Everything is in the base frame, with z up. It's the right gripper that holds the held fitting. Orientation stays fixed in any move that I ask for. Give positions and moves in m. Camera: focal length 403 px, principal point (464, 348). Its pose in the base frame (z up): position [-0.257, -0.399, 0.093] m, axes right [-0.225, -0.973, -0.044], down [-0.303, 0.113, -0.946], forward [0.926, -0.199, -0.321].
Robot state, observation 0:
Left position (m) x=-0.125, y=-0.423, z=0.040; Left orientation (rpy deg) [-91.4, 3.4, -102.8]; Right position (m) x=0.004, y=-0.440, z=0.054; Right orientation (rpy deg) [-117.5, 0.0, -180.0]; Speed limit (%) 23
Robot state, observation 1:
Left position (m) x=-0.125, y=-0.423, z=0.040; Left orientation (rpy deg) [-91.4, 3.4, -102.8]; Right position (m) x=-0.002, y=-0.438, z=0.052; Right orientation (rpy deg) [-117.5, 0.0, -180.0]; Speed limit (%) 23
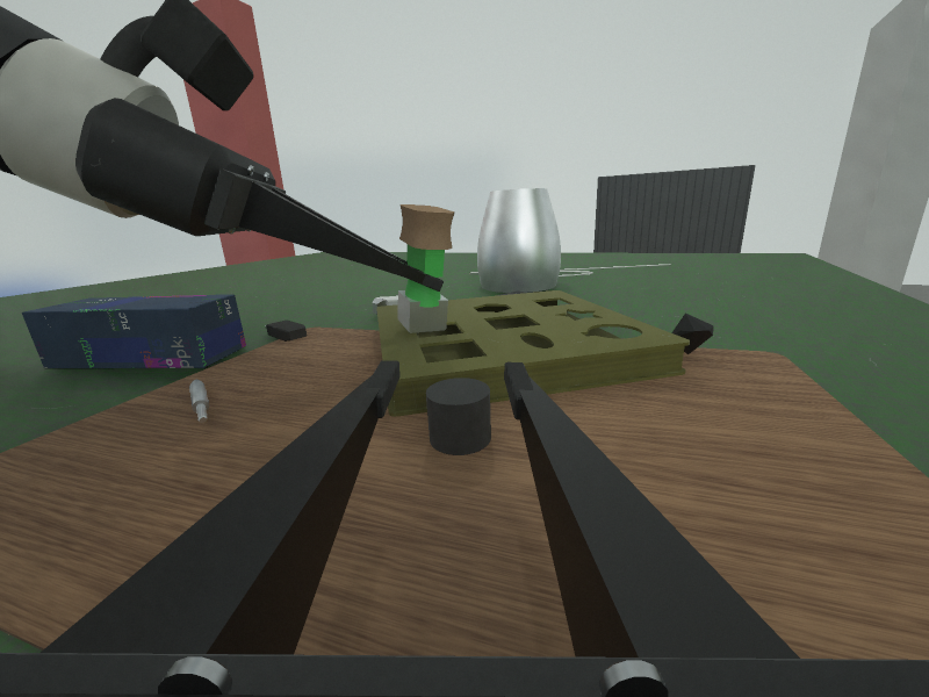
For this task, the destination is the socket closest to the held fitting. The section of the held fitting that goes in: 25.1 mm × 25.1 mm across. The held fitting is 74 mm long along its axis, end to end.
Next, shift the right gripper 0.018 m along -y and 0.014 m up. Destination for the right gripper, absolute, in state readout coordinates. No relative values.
x=-0.002, y=-0.456, z=0.066
